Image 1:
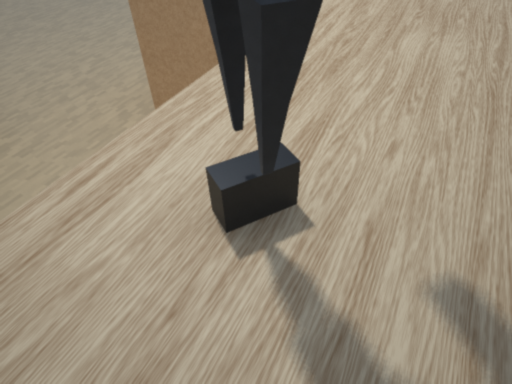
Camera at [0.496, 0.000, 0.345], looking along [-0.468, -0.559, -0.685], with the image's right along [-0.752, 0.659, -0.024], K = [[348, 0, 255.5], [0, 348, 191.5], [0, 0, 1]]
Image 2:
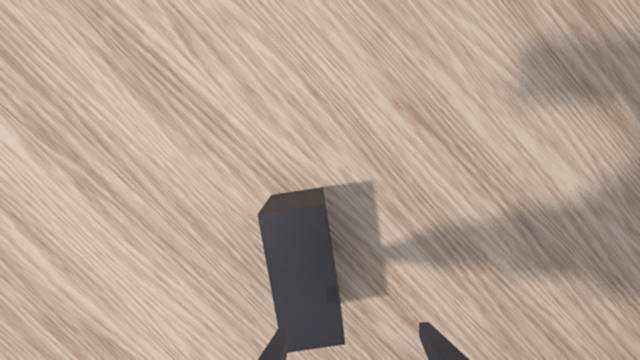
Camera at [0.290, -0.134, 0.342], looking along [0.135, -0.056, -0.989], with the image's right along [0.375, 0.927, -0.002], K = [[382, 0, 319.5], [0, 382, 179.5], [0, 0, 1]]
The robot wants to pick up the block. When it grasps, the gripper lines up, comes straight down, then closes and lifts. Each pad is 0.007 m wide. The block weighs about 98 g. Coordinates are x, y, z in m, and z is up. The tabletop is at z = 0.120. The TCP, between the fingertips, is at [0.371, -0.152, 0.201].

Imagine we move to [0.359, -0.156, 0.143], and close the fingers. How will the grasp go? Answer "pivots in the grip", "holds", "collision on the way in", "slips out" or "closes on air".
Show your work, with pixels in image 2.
Open fingertips: [281, 260] and [377, 256]
Their height above the table: 0.023 m
Way in: a finger hits the block at [276, 284].
Answer: collision on the way in
